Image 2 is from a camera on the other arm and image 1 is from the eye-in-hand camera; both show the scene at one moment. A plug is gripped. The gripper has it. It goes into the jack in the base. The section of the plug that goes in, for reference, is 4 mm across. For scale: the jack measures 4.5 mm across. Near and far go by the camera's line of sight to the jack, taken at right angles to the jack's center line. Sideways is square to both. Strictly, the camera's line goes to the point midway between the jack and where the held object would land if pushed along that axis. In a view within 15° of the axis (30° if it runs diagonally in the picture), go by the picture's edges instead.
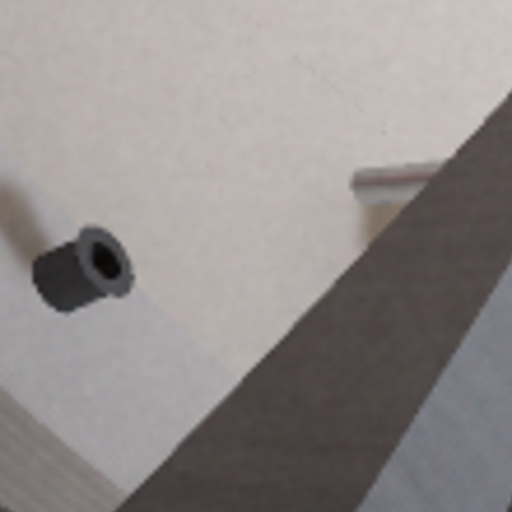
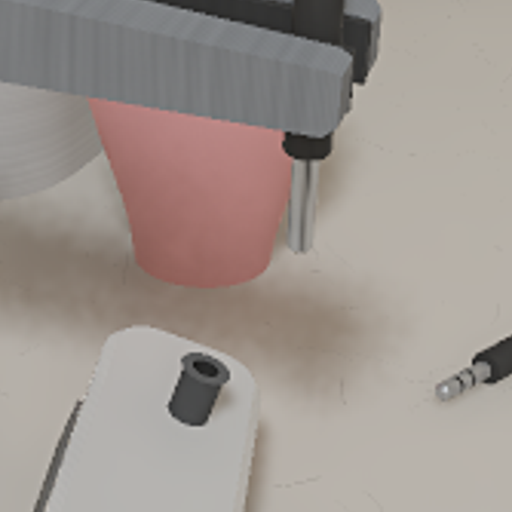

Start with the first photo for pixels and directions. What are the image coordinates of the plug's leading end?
(358, 187)
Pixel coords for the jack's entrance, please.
(105, 261)
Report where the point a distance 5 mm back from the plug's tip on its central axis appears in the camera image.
(396, 184)
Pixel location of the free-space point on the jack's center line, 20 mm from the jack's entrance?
(230, 202)
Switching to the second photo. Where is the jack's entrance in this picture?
(205, 368)
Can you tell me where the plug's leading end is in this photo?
(299, 247)
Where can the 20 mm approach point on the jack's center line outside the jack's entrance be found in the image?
(247, 265)
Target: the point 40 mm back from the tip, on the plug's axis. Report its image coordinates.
(317, 14)
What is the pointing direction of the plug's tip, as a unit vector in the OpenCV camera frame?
[-0.02, 0.86, 0.51]
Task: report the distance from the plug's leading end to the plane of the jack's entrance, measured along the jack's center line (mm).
30 mm
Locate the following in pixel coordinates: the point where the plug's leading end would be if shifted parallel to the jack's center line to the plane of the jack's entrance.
(233, 406)
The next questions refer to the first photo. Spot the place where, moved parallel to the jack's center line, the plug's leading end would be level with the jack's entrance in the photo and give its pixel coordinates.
(167, 278)
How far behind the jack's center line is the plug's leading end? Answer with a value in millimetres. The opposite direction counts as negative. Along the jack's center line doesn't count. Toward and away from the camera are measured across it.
9
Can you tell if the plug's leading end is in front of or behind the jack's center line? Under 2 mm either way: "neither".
behind
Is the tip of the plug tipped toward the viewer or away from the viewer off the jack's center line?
away
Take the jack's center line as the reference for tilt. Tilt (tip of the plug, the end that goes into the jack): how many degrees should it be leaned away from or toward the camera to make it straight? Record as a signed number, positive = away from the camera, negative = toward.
-9°
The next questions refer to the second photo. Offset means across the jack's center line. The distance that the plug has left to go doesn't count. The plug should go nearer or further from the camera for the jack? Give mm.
Further, 7 mm.
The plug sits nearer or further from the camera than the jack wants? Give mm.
Nearer, 7 mm.
